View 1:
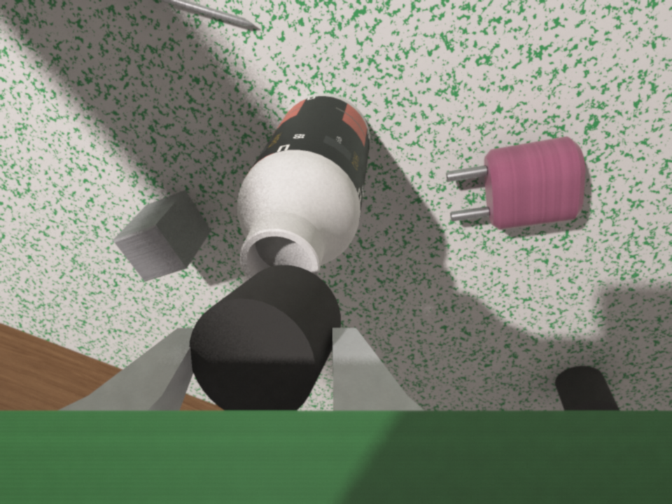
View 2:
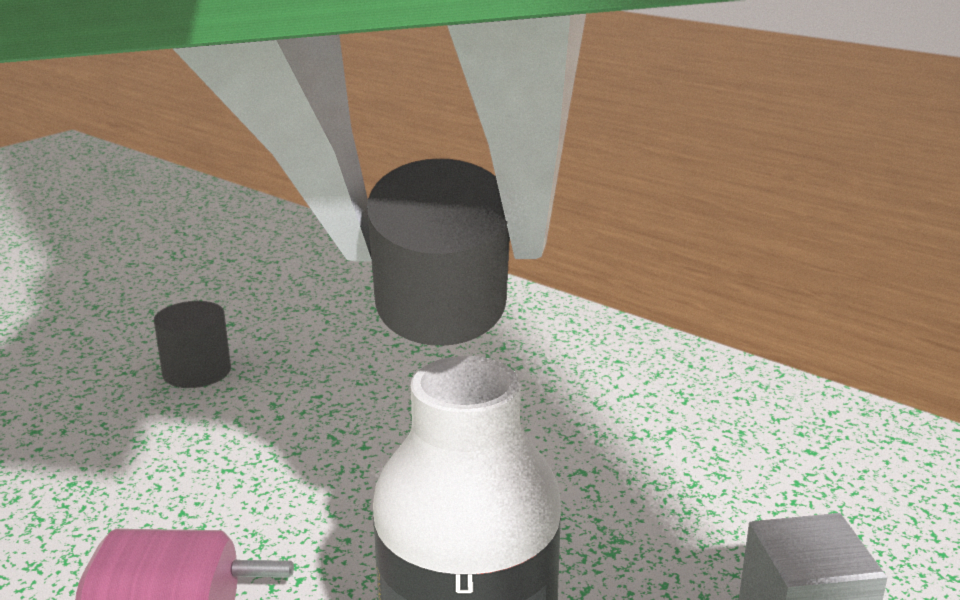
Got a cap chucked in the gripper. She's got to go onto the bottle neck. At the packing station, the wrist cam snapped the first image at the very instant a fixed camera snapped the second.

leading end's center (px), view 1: (289, 316)
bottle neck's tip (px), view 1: (279, 264)
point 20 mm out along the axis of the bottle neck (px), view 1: (260, 314)
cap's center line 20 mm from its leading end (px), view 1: (257, 353)
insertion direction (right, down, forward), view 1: [0.13, -0.57, 0.81]
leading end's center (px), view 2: (440, 297)
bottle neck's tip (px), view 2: (465, 381)
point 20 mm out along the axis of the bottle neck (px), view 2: (464, 289)
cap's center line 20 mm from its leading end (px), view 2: (439, 220)
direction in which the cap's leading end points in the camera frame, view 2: [-0.02, 0.69, 0.72]
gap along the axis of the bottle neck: 16.2 mm
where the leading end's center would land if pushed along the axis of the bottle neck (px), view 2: (442, 369)
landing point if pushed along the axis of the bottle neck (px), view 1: (300, 275)

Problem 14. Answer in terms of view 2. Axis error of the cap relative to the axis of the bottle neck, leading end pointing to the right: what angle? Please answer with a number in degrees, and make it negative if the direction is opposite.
-0.5

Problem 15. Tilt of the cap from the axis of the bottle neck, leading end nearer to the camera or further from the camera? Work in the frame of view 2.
further

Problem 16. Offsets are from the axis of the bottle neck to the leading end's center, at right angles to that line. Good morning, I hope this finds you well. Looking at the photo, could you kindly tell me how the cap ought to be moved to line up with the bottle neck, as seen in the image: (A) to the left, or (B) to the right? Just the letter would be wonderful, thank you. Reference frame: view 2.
B

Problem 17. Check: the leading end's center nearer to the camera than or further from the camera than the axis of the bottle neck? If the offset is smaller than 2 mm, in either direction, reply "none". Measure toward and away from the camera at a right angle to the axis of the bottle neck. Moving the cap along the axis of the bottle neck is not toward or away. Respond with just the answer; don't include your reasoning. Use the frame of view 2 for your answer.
further

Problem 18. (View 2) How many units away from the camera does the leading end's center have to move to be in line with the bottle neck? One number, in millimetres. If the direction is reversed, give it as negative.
-4.7

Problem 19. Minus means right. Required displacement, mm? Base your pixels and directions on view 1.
6.4 mm

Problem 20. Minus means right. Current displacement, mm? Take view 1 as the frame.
-6.4 mm

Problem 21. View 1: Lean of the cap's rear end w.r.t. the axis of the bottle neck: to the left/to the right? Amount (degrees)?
left, 11.9°

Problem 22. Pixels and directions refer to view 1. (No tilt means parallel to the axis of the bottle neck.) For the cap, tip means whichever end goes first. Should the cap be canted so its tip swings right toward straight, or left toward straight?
Left
